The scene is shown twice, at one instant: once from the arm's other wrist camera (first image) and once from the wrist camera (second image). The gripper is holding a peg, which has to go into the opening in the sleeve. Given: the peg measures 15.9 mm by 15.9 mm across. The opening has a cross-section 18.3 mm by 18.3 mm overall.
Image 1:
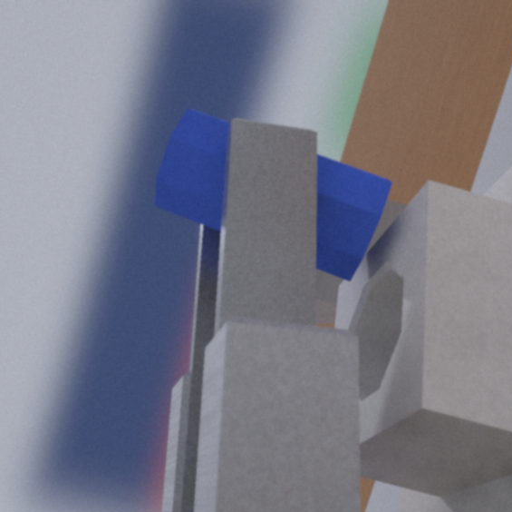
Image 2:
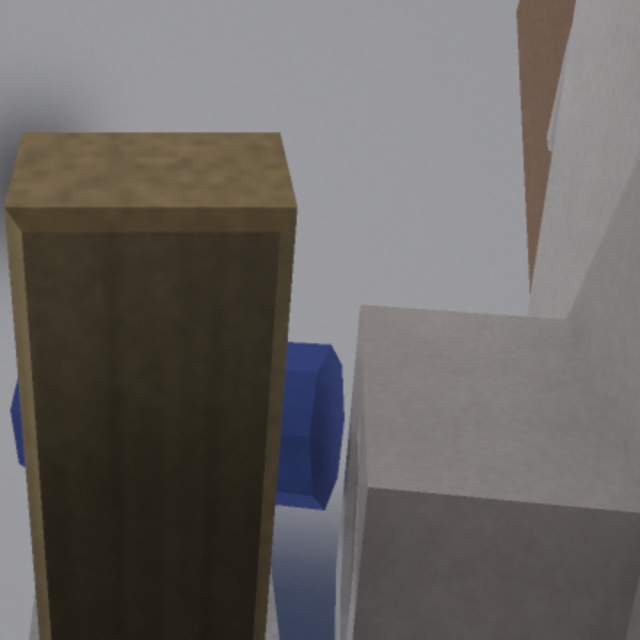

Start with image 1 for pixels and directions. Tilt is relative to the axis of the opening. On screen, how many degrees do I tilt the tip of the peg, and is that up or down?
6°, up
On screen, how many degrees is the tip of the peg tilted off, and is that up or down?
6°, down
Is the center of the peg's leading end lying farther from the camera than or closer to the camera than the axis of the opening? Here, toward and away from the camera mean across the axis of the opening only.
Farther
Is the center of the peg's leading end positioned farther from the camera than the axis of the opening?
Yes
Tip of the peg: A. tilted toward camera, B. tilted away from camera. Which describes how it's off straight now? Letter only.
A
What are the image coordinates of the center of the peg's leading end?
[370, 230]
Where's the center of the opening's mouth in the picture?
[370, 332]
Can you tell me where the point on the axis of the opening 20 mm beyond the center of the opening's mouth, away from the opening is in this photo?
[237, 296]
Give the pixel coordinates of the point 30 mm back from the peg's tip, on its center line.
[190, 163]
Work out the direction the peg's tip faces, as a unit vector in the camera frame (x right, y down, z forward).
[0.92, 0.37, -0.15]
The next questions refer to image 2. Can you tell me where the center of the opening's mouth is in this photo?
[348, 538]
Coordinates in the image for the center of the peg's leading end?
[328, 427]
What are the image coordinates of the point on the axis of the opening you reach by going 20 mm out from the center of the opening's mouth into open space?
[131, 516]
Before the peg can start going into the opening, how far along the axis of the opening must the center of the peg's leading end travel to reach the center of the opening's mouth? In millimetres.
2 mm
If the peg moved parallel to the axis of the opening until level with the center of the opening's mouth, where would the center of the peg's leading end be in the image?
[348, 429]
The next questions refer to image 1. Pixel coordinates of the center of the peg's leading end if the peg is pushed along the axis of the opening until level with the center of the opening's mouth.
[383, 233]
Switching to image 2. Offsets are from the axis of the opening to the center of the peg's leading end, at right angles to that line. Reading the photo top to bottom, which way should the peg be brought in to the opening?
Toward the bottom
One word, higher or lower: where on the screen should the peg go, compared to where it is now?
lower
